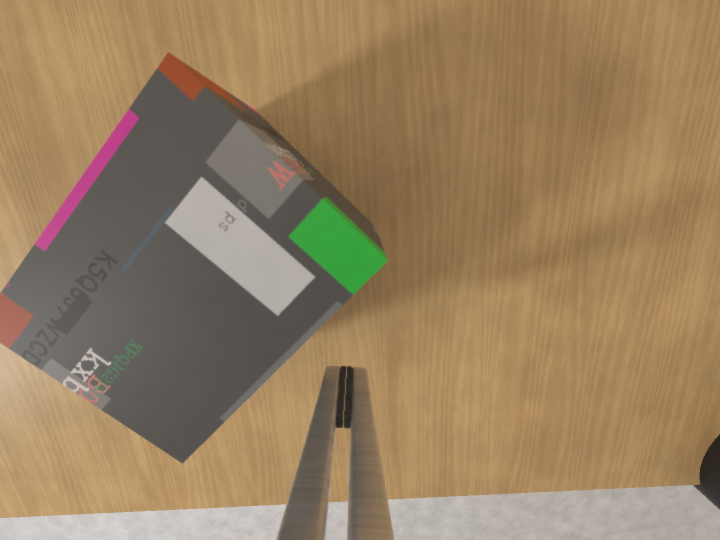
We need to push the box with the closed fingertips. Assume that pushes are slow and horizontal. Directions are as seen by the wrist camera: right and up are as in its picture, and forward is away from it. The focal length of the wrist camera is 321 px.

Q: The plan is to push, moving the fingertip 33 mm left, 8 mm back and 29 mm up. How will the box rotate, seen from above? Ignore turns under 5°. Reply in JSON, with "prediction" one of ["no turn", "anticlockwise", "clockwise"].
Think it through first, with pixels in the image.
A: The push goes from [346, 371] to [262, 304].
In the image, it goes mostly left.
The center of mass is at [223, 265]. Projected to the push's height, it's at [217, 268].
The push's line passes through the center of mass.
Pushing left, through the center of mass, slides it with almost no turn.
Answer: {"prediction": "no turn"}

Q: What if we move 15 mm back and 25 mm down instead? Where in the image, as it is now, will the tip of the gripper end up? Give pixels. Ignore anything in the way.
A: [344, 449]

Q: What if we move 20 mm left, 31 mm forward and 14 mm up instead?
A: [311, 325]

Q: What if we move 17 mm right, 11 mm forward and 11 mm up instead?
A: [383, 338]

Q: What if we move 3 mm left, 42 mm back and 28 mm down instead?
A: [331, 509]

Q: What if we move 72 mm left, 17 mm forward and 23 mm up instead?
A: [197, 312]
